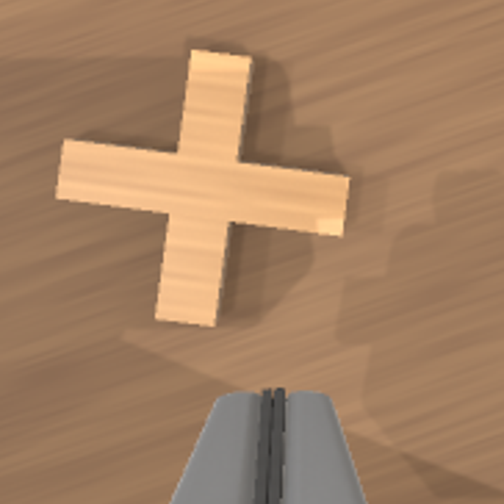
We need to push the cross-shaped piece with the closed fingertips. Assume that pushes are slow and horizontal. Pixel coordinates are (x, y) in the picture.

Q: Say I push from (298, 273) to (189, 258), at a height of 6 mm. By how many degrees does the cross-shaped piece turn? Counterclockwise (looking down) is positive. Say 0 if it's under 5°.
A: -24
